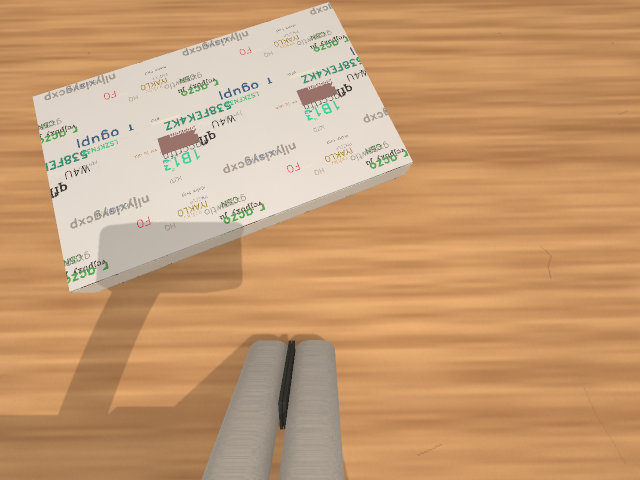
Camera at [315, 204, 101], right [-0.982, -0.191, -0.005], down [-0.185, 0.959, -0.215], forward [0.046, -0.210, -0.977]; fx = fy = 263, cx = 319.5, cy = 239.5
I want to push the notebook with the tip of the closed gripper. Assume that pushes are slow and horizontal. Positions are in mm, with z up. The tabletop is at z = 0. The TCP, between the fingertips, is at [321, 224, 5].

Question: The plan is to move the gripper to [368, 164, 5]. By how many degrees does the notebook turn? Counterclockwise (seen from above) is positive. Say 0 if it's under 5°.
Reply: -18
